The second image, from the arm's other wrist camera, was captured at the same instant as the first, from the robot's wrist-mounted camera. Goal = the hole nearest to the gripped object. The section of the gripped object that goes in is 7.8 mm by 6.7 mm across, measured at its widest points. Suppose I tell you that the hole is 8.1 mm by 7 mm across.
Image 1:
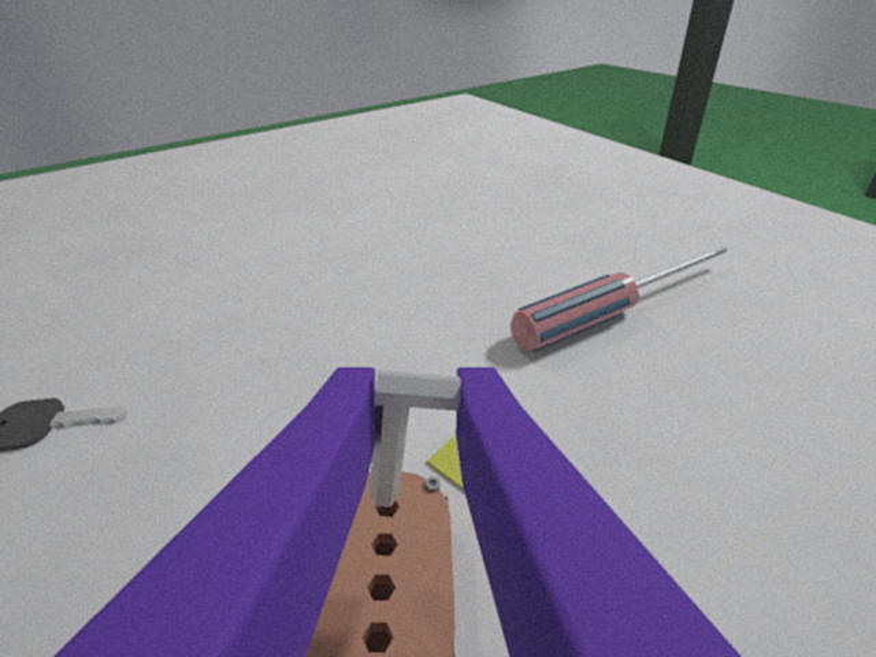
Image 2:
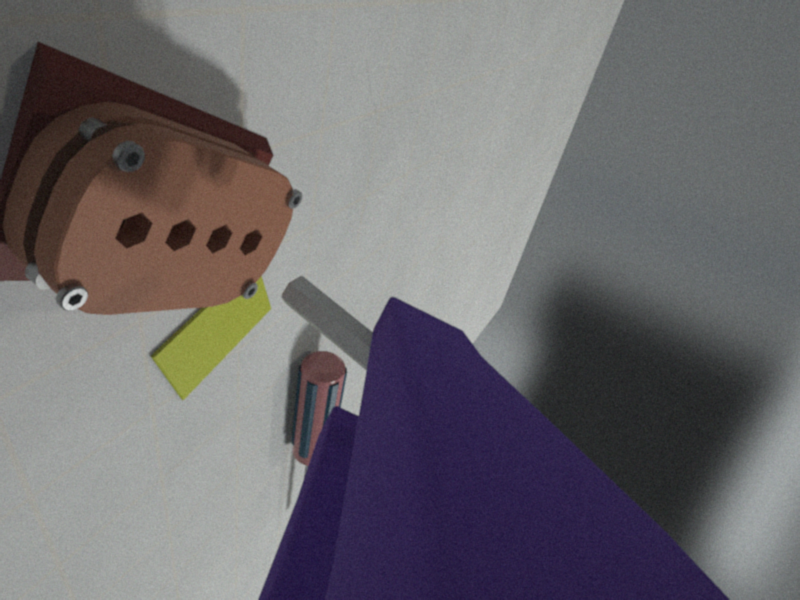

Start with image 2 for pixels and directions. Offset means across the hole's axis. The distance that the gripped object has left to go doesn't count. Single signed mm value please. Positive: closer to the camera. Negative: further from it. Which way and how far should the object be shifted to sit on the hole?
1.1
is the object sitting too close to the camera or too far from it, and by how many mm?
too far from the camera, 1.1 mm
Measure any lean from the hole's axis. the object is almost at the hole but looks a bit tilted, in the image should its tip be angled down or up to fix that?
its tip should be angled down.
